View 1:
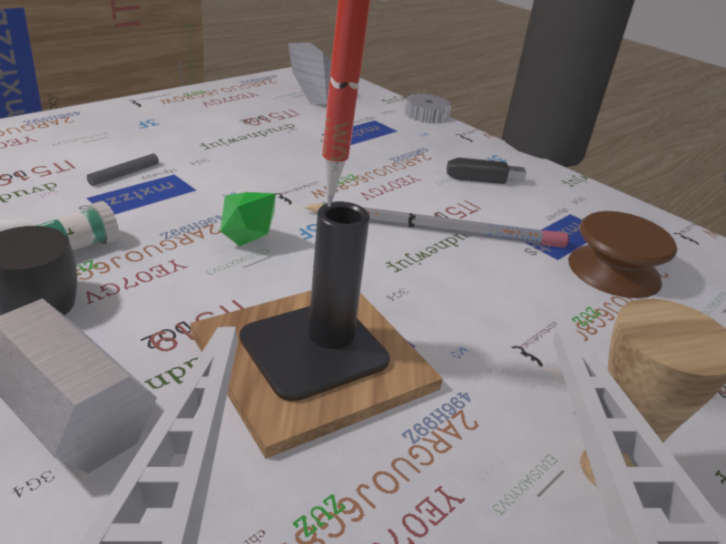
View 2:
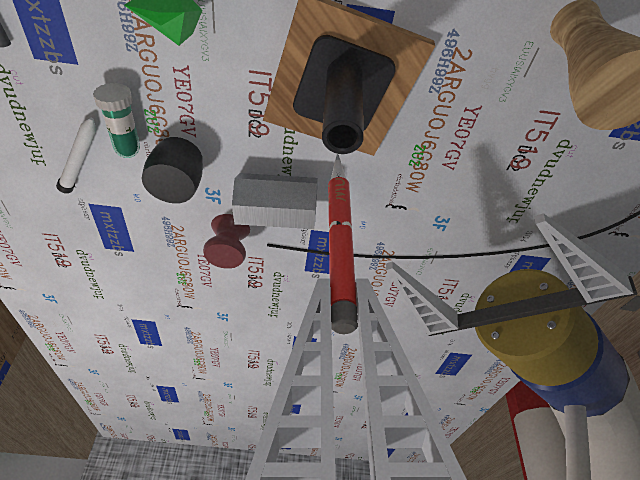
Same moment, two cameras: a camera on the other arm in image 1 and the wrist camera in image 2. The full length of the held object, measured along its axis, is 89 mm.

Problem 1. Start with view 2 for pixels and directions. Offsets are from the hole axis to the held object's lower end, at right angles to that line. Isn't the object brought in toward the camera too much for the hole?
No
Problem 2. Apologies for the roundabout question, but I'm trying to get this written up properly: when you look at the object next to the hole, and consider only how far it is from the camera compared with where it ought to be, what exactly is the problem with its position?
It's too far from the camera
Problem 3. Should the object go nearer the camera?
Yes
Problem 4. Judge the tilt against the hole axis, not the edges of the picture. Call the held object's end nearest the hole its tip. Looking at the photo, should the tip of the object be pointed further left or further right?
It should be pointed further right.
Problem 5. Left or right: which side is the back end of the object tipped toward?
Right
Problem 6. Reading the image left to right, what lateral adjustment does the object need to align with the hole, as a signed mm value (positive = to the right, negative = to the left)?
+2.0 mm
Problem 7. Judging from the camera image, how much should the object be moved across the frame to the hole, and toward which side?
2.0 mm toward the right
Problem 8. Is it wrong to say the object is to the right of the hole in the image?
Yes
